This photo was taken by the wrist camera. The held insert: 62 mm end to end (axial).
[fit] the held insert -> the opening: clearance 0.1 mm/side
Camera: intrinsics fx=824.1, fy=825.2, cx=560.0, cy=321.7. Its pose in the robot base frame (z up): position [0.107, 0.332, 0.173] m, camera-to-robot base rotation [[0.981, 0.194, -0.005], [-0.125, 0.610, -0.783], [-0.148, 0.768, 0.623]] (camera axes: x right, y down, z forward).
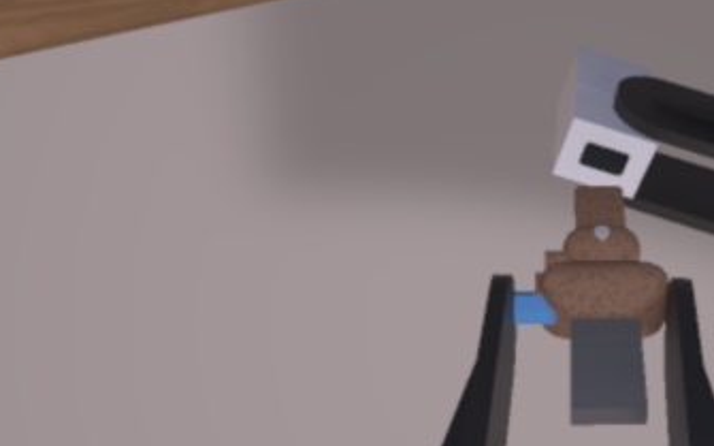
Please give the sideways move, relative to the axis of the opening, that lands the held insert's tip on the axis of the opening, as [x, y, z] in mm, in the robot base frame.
[0.6, 0.3, -3.5]

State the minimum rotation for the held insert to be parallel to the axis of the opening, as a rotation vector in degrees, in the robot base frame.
[-1, 0, 2]

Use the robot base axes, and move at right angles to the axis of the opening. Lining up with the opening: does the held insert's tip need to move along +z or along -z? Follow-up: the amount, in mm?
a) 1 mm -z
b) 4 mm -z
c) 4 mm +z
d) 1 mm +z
b

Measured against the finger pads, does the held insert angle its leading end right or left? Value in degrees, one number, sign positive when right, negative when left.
-2

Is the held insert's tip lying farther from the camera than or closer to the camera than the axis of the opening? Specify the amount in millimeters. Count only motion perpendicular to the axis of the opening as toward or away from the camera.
Farther, 3 mm

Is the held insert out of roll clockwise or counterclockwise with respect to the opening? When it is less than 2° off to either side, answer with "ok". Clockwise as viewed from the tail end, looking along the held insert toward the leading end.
Counterclockwise

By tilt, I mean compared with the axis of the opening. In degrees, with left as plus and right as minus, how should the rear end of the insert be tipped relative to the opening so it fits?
+2°

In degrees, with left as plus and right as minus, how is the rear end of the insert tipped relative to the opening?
-2°

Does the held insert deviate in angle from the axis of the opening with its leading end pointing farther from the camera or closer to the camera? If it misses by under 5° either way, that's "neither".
neither

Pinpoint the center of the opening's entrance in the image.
[604, 159]

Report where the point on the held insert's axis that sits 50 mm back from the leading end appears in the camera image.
[606, 364]

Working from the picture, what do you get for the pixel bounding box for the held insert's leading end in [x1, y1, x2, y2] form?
[575, 185, 621, 207]

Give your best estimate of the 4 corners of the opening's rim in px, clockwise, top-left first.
[586, 140], [631, 154], [621, 177], [577, 163]

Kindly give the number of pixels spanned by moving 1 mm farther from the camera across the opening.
3.8

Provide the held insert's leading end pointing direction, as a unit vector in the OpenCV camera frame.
[0.00, -0.71, 0.71]

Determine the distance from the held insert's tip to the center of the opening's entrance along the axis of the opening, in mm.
10 mm

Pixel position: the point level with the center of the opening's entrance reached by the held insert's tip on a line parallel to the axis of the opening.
[599, 172]

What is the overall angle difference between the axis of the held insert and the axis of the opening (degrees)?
3°
